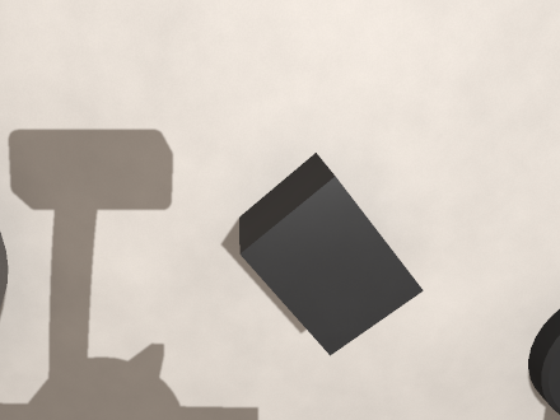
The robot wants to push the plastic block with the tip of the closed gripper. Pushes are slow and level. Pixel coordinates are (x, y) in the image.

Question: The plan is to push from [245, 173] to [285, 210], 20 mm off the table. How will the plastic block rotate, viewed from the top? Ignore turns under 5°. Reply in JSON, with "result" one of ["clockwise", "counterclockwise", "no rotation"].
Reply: {"result": "no rotation"}
